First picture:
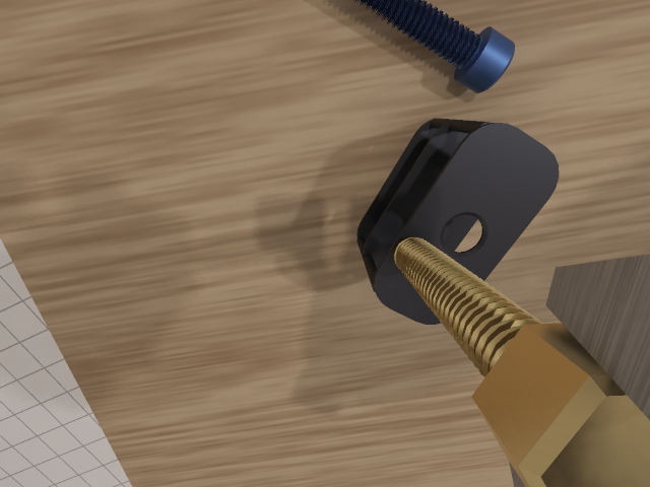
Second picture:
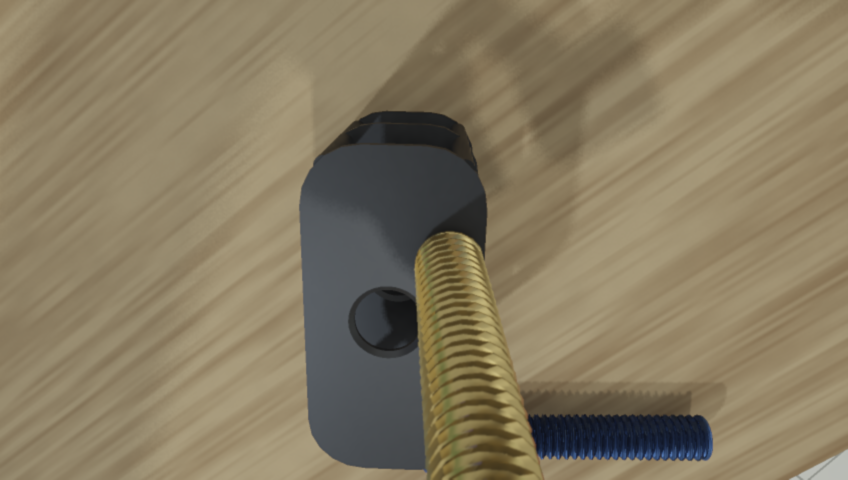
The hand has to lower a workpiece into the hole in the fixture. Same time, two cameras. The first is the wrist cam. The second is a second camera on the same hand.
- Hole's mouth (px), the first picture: (464, 235)
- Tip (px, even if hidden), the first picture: (412, 255)
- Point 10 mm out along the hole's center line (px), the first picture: (474, 244)
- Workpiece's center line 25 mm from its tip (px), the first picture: (432, 274)
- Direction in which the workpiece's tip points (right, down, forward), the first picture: [-0.03, -0.22, 0.97]
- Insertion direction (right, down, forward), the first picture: [-0.03, -0.36, 0.93]
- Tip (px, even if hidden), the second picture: (448, 260)
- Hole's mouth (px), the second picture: (387, 323)
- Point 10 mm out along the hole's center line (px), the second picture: (384, 342)
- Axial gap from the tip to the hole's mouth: 1 mm
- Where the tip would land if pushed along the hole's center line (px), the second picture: (448, 259)
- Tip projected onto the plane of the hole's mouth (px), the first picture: (411, 254)
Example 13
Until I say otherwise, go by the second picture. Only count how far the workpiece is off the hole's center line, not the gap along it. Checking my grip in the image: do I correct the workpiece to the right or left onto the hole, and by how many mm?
Left, 13 mm
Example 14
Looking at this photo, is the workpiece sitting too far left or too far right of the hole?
It's sitting too far right.
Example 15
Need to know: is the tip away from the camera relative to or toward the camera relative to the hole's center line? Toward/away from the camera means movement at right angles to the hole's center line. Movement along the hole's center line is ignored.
Toward
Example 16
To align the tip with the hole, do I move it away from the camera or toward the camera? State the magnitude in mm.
18 mm away
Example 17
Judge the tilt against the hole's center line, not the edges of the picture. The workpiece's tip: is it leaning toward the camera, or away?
toward
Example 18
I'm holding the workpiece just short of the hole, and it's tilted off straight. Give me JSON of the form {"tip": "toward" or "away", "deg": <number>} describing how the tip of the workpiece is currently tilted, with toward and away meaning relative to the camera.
{"tip": "toward", "deg": 7}
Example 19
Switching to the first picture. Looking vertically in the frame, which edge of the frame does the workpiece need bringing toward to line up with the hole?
The top edge
